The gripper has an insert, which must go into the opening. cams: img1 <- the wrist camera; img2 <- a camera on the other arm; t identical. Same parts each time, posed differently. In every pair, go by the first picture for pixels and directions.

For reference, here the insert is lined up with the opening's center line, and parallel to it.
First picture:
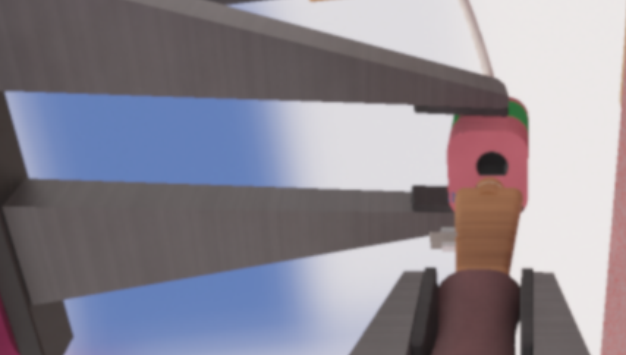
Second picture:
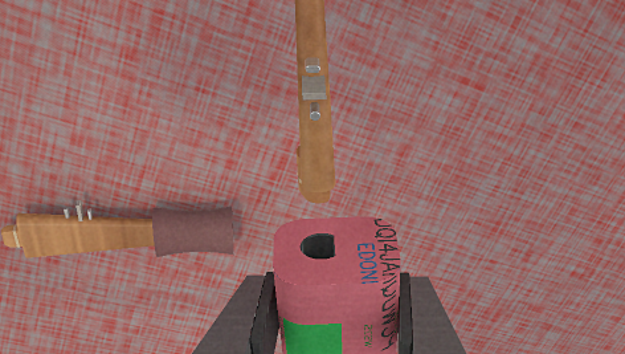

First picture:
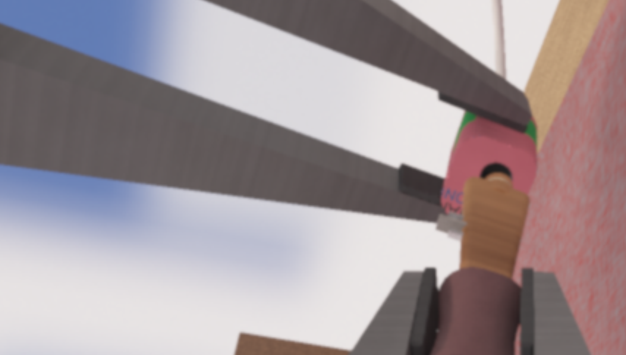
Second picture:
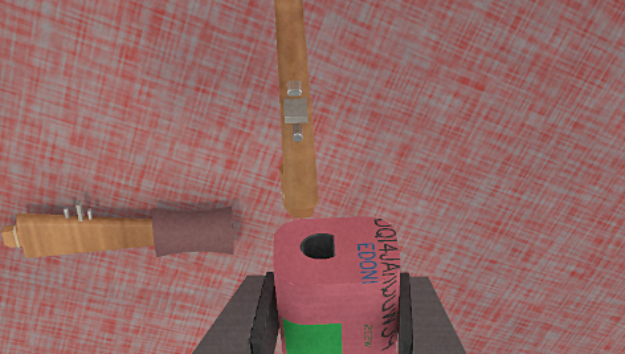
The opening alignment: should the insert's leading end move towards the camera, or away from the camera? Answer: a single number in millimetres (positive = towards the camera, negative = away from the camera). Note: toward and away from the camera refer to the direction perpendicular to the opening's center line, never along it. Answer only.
-2.8
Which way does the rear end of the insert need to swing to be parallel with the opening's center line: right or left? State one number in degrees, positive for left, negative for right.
-1
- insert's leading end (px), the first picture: (498, 183)
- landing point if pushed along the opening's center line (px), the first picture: (500, 166)
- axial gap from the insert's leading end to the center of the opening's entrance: 8.2 mm

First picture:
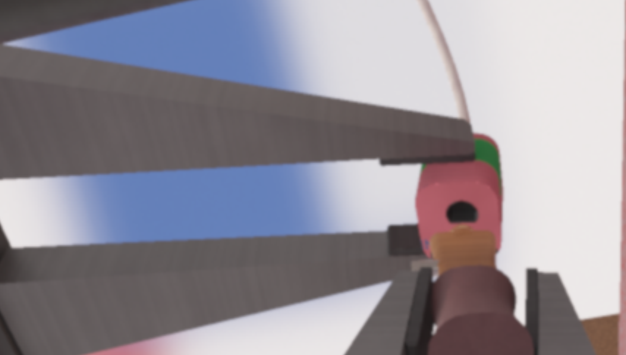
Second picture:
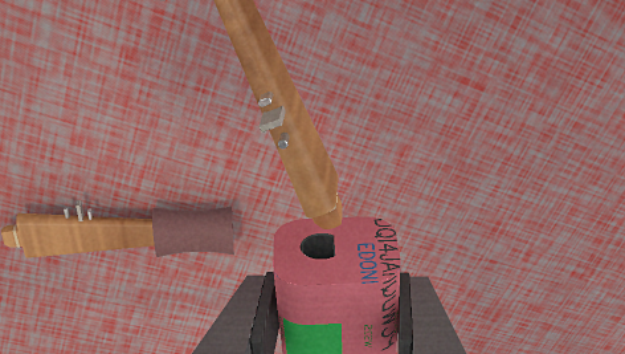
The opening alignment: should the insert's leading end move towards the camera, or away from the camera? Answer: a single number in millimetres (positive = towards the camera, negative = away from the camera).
2.4
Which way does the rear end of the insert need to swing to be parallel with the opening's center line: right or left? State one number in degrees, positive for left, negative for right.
4
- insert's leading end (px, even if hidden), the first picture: (462, 237)
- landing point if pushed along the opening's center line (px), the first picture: (463, 223)
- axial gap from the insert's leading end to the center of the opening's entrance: 5.4 mm

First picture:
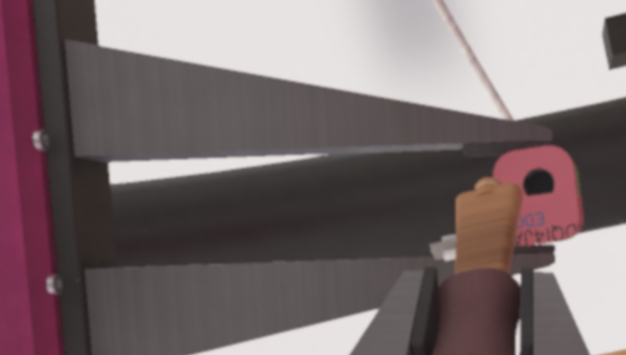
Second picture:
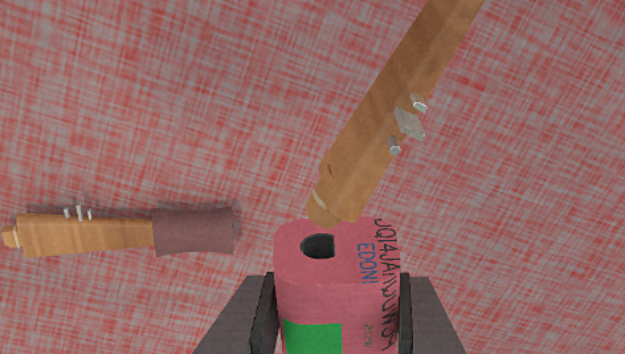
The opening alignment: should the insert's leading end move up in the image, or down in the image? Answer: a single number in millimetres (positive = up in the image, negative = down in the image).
1.4
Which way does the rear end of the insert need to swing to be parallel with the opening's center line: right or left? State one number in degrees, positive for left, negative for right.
6
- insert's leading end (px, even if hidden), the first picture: (490, 188)
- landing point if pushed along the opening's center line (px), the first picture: (499, 191)
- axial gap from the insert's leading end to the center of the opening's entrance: 13.0 mm

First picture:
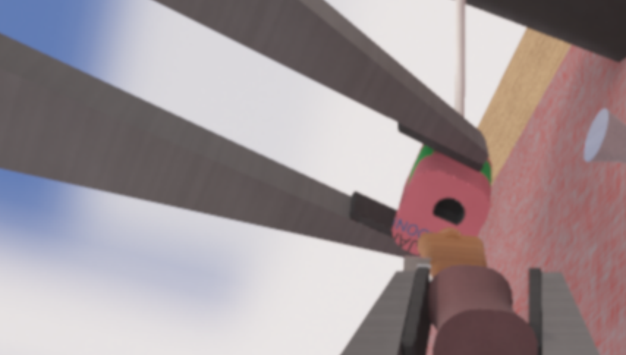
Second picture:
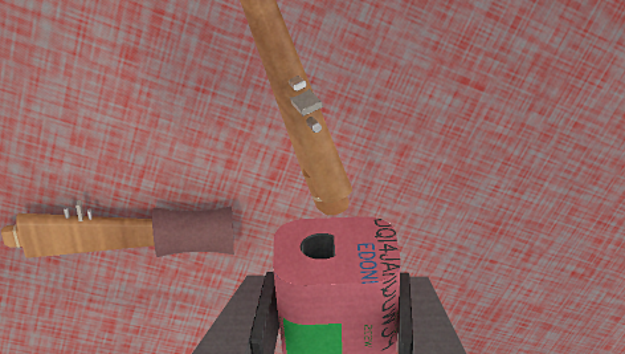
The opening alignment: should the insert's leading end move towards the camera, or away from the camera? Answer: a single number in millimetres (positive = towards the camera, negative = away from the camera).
3.3
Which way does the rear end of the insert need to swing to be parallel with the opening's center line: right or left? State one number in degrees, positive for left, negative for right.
6
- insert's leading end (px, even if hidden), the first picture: (448, 240)
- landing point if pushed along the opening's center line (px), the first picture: (450, 225)
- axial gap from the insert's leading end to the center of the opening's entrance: 7.2 mm

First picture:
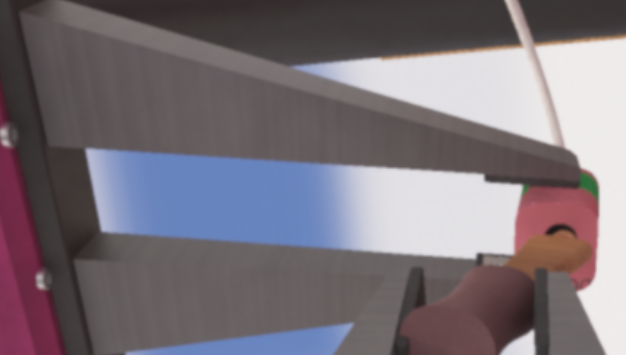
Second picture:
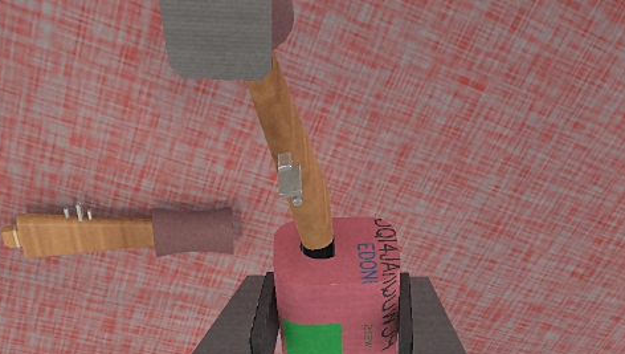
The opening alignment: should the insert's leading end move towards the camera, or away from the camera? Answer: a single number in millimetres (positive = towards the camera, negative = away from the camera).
0.3
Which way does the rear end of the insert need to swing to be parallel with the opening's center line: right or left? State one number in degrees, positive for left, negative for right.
-14
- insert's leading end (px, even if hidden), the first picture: (565, 243)
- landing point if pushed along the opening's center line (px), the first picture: (566, 240)
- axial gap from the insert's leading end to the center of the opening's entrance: 1.5 mm
